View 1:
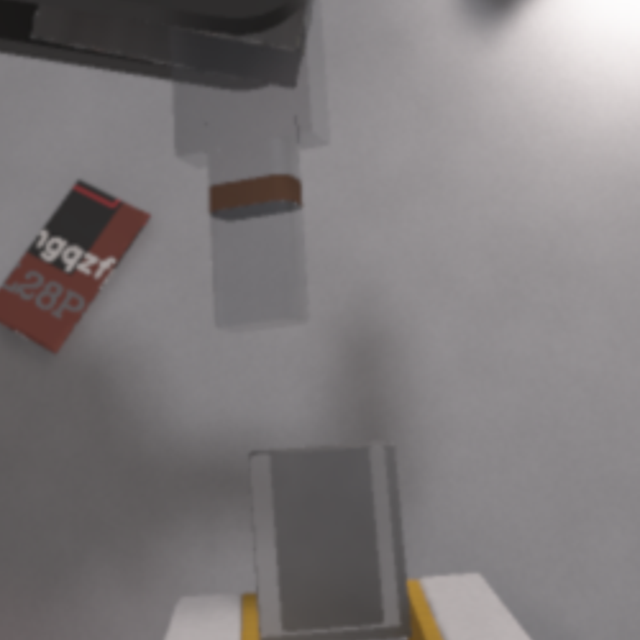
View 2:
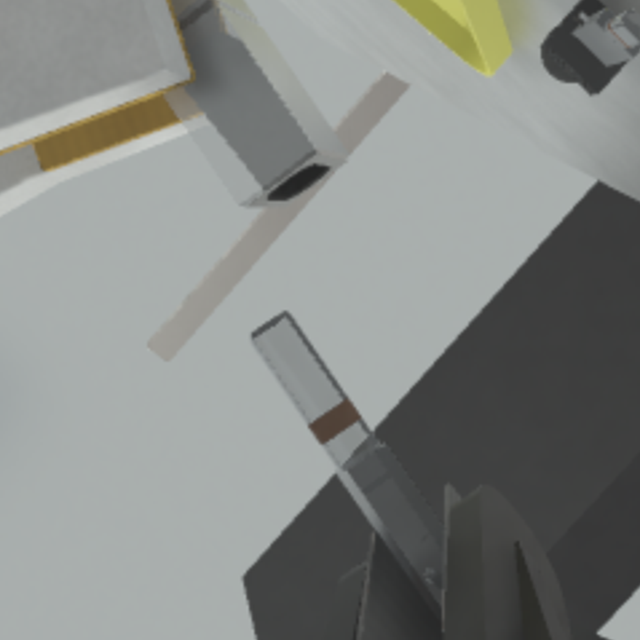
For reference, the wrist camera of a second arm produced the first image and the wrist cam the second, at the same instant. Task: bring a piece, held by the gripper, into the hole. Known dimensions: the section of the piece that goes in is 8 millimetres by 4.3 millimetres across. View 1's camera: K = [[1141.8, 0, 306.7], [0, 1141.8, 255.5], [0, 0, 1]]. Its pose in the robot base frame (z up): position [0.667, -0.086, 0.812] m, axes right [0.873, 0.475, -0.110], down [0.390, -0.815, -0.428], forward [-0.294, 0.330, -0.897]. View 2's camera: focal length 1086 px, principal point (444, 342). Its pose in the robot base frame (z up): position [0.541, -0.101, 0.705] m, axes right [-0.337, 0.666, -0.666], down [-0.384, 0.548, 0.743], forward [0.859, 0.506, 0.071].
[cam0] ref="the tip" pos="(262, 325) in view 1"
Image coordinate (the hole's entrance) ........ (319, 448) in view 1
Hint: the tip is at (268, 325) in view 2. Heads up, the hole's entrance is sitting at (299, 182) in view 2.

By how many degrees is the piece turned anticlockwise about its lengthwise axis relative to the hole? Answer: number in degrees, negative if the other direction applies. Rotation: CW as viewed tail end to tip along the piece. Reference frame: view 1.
-24
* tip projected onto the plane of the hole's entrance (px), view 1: (270, 446)
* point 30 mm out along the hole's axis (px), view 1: (294, 136)

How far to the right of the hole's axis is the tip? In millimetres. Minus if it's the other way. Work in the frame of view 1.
-4.2

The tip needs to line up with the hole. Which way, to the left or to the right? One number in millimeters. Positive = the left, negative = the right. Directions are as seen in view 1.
-4.2
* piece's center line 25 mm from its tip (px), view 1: (247, 50)

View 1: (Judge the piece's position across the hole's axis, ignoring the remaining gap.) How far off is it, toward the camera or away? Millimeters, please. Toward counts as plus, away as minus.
+9.7 mm

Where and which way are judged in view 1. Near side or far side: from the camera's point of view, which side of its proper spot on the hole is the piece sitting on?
Near side

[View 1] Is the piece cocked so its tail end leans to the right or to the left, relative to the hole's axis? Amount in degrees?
right, 1 degree

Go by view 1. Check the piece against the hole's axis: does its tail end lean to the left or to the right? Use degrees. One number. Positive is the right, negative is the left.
1
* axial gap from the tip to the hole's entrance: 10.2 mm
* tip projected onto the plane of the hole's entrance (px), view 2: (208, 238)

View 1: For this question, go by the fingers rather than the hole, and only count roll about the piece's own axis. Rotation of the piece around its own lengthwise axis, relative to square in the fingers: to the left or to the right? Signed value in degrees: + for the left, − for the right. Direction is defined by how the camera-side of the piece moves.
24
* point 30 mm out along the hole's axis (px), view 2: (470, 432)

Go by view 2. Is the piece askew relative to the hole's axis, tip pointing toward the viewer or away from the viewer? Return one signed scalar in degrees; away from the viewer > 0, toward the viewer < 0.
-1

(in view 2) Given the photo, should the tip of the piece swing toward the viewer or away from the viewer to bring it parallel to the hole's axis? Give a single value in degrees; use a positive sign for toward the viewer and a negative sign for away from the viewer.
-1

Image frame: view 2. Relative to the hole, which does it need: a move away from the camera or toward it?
away

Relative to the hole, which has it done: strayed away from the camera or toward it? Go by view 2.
toward
